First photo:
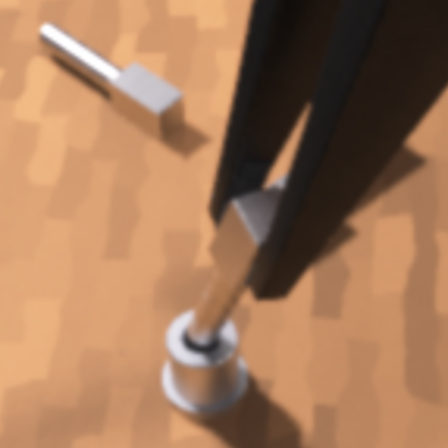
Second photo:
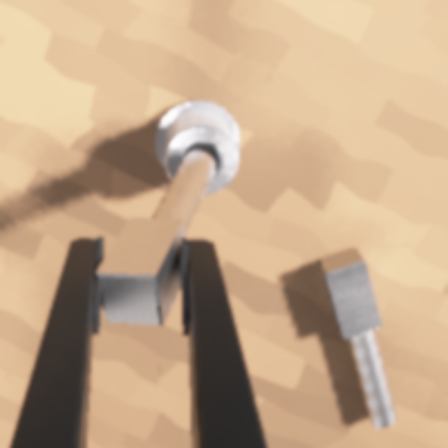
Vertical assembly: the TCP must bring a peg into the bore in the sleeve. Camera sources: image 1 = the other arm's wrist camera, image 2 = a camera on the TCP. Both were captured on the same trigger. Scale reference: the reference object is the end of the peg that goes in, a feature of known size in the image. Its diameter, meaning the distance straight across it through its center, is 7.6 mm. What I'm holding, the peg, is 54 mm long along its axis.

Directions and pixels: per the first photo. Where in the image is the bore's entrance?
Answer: [201, 337]
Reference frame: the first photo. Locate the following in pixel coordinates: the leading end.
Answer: [202, 331]
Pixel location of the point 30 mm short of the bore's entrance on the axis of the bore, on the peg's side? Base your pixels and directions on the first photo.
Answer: [195, 254]
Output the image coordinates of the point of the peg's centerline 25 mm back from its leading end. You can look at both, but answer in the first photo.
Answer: [230, 282]
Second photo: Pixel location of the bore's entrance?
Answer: [201, 161]
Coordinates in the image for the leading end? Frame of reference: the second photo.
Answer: [199, 165]
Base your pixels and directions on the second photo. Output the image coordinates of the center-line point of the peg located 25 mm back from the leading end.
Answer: [171, 219]
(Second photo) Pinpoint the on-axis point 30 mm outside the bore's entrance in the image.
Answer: [211, 201]
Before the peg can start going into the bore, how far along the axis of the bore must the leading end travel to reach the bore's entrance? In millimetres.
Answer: 3.2 mm
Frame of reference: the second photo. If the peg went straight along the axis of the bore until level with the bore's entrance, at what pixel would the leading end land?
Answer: [198, 161]
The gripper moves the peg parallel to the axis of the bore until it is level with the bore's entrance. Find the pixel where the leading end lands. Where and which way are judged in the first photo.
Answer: [203, 339]
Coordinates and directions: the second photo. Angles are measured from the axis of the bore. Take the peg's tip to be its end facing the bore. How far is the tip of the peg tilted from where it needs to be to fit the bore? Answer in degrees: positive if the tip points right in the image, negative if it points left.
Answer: +18.3°
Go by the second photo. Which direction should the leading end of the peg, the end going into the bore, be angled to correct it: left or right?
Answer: left
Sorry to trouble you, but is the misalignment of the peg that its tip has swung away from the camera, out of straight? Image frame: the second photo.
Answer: No
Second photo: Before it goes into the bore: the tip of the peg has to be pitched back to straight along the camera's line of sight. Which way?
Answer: Away from the lens
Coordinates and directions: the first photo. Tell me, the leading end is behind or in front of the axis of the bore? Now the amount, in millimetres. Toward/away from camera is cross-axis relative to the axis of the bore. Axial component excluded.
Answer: 0.7 mm in front
